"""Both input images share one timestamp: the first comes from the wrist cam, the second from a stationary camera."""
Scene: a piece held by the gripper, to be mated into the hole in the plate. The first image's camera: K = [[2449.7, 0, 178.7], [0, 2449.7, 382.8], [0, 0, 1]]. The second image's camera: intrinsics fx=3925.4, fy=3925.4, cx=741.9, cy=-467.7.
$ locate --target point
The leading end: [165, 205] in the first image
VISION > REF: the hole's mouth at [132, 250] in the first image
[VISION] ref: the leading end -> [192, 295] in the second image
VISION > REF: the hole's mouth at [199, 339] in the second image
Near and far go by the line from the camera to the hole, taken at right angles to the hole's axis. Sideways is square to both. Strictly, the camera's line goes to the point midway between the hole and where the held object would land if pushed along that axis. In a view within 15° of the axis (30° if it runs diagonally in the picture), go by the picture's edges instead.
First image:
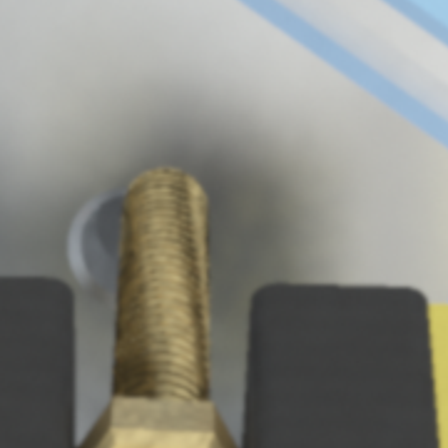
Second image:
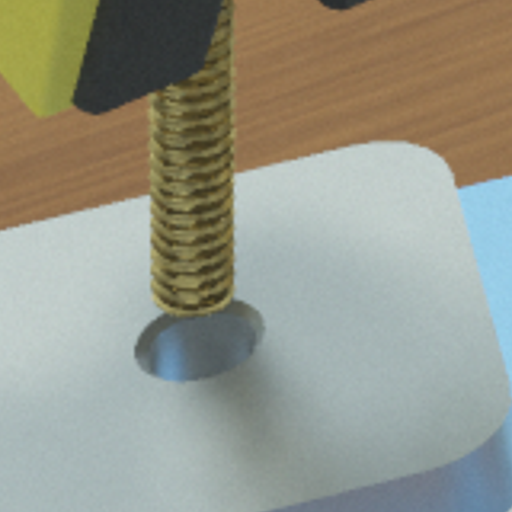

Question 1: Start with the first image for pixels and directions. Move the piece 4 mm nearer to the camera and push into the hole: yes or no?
No. That move goes the wrong way. Swing the piece's tail end 10.9° to the left, pivoting on its leading end. Shift the piece 4 mm further from the camera. Then push it straight in.
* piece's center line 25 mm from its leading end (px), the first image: [160, 404]
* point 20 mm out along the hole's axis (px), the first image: [62, 364]
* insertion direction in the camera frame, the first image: [0.16, -0.34, 0.93]
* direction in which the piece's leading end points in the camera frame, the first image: [0.00, -0.45, 0.89]
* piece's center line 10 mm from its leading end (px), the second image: [192, 150]
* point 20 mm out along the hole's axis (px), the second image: [129, 51]
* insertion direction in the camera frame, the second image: [0.13, 0.89, 0.44]
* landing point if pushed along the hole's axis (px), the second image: [194, 303]
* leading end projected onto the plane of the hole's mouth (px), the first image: [166, 203]
